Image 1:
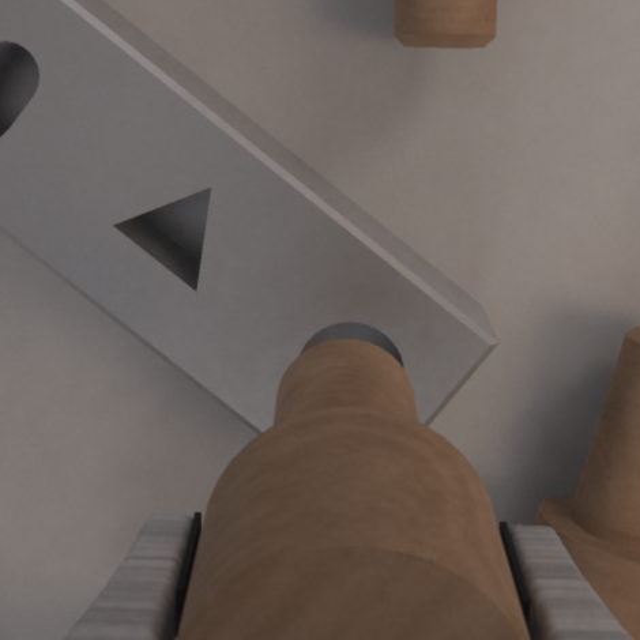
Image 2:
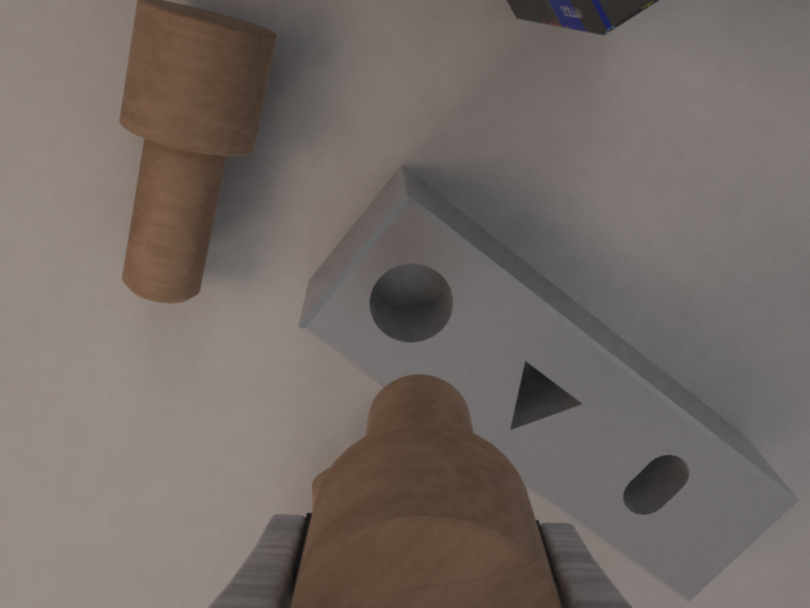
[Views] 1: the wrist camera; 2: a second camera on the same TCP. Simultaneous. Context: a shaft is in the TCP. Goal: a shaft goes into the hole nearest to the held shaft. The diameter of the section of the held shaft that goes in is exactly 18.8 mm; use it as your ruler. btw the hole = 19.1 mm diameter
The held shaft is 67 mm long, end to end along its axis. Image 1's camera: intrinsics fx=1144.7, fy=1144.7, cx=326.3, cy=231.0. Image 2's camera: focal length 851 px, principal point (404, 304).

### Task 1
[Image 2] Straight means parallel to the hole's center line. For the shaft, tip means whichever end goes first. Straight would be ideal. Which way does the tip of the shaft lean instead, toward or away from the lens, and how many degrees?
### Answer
Away from the lens, 7°

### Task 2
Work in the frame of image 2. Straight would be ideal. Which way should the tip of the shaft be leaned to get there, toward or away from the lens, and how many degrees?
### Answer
Toward the lens, 7°

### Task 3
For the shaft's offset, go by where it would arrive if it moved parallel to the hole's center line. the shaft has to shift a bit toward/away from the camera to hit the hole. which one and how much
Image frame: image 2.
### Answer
toward, 7 mm

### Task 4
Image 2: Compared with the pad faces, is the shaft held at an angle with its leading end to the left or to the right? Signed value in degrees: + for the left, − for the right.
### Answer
0

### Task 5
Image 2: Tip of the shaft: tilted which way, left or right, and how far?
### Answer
2° to the right

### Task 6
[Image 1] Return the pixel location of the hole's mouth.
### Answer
(349, 375)

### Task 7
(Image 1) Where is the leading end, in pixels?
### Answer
(345, 398)

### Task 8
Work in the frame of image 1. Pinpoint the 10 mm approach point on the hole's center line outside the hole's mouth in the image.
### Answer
(348, 390)

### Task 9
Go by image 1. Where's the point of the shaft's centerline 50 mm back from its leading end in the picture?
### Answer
(350, 598)

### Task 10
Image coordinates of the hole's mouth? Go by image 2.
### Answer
(411, 303)

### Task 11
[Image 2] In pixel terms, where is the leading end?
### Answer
(419, 419)

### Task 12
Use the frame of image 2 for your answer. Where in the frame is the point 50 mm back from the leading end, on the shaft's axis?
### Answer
(423, 564)

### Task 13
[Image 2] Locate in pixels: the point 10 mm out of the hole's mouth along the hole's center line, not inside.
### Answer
(413, 319)

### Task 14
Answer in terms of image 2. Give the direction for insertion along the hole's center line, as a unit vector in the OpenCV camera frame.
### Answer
[-0.04, -0.34, 0.94]

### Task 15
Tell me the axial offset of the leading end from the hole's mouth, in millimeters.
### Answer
41 mm

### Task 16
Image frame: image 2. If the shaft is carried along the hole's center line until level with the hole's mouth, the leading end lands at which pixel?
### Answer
(409, 334)

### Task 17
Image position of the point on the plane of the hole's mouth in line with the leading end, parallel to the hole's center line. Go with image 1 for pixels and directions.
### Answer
(352, 333)

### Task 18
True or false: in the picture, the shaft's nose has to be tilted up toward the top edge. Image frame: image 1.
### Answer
False

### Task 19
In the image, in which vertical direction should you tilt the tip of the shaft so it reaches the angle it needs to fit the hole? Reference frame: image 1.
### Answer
Down
